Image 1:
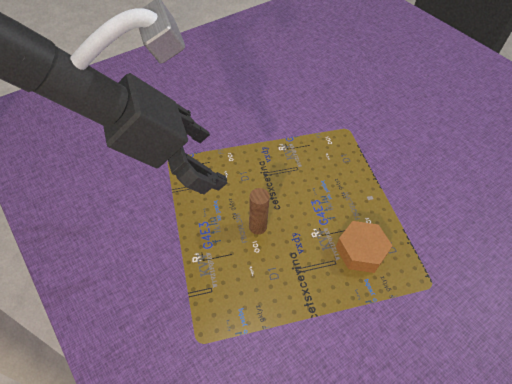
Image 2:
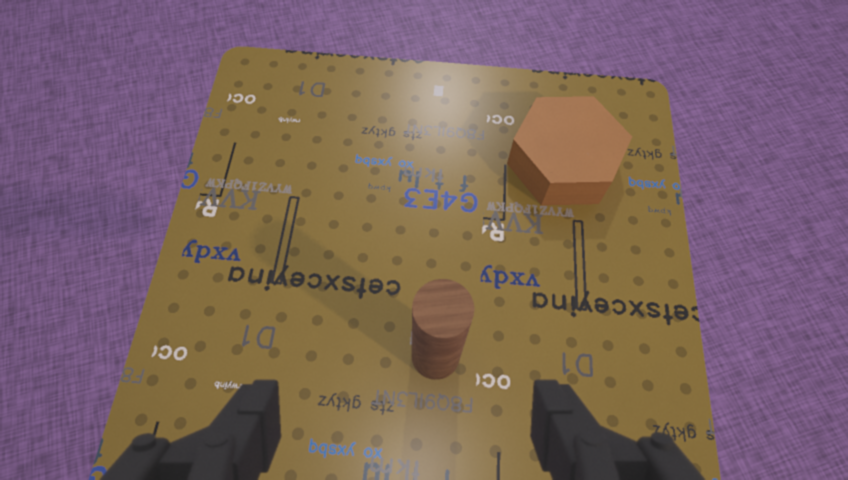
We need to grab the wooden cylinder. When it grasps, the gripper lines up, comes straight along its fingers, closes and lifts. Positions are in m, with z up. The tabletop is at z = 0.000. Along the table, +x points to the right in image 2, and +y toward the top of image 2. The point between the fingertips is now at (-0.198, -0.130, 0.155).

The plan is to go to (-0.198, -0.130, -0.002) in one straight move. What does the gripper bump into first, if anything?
The table
